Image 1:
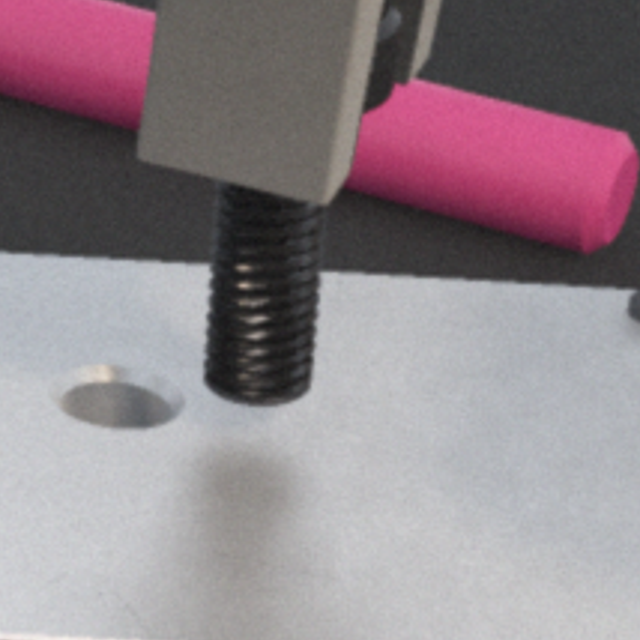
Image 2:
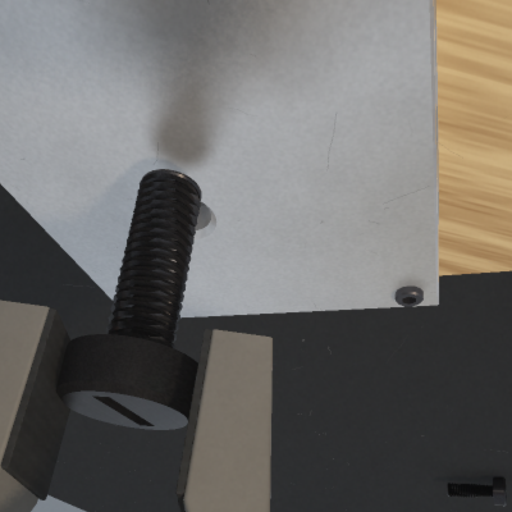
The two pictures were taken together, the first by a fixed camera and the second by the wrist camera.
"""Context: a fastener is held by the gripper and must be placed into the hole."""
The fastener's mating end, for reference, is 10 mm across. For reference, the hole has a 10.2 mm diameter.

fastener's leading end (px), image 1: (256, 383)
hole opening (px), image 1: (117, 396)
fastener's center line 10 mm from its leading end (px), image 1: (264, 283)
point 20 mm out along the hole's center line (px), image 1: (140, 199)
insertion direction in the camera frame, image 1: [-0.03, 0.86, 0.51]
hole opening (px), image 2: (182, 218)
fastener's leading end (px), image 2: (171, 189)
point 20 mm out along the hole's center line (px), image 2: (161, 316)
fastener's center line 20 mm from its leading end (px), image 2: (147, 304)
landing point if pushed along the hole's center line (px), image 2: (176, 166)
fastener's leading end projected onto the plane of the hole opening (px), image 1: (250, 426)

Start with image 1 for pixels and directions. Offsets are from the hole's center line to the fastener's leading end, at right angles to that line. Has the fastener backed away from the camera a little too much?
No

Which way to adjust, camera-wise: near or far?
Far.

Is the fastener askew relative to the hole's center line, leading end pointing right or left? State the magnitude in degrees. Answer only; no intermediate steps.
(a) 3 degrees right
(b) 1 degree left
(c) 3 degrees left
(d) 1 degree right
a

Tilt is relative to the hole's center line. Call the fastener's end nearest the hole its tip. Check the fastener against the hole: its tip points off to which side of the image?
Right

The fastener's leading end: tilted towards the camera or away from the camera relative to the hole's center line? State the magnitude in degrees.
1 degree towards

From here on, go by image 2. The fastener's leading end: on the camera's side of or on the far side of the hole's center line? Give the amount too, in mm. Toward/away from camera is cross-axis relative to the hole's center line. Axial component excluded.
12.3 mm to the camera's side

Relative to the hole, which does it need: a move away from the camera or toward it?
away
